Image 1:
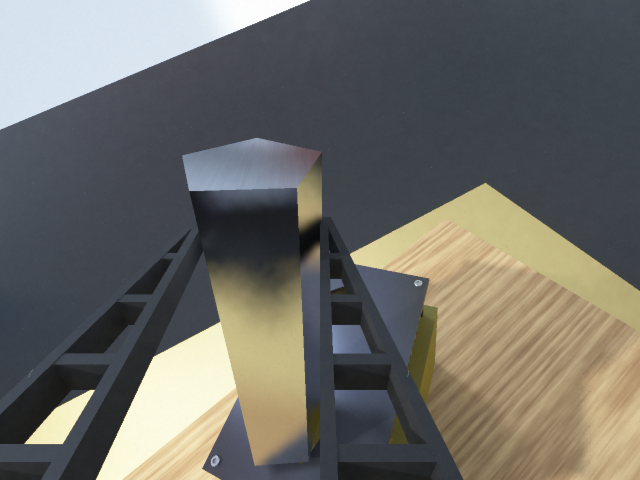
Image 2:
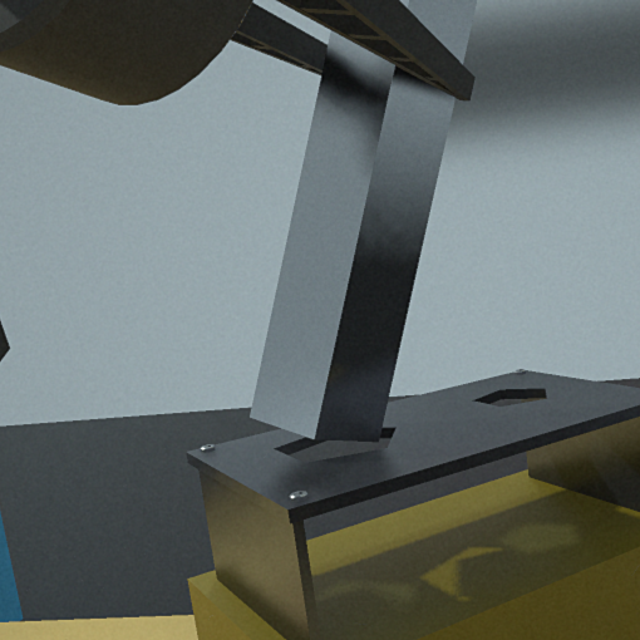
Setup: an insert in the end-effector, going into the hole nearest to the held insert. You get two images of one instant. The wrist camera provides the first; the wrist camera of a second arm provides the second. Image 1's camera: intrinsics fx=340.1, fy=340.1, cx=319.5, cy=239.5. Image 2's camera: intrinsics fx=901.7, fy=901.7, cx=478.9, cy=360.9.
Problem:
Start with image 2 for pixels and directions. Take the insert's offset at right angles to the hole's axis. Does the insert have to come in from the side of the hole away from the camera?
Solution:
No
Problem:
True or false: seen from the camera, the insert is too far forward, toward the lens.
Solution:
True
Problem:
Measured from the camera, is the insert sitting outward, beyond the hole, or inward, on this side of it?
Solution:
Inward
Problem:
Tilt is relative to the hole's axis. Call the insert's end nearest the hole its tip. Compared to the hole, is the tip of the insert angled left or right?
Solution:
Left.
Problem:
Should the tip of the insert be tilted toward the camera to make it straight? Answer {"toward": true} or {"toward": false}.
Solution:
{"toward": false}
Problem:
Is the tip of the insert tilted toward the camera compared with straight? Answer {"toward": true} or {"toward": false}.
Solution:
{"toward": true}
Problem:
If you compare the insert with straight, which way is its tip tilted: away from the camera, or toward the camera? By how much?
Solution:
Toward the camera, 2 degrees
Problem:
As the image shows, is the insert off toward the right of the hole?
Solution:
No
